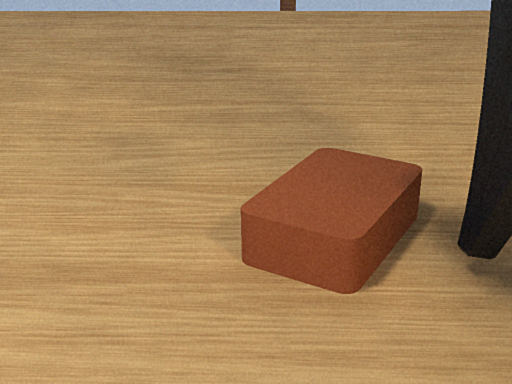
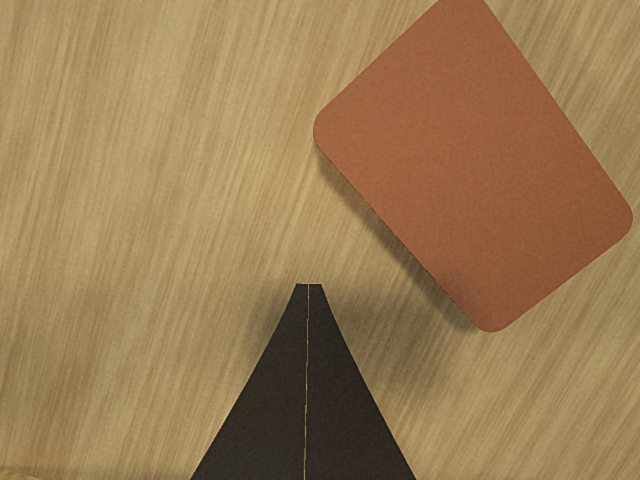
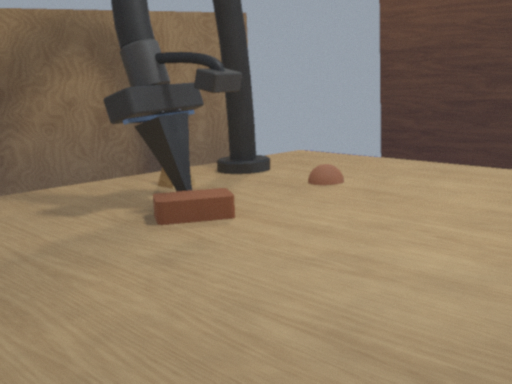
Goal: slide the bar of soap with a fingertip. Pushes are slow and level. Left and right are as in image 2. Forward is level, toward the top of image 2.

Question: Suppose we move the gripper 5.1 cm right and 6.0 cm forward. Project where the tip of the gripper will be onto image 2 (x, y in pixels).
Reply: [464, 123]

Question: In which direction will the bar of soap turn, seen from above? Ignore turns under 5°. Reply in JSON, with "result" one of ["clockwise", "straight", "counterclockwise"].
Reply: {"result": "clockwise"}

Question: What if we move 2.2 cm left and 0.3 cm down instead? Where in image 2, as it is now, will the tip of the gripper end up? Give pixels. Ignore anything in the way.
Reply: [247, 295]

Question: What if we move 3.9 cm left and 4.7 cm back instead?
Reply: [207, 412]

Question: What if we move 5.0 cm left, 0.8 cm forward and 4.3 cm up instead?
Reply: [101, 336]
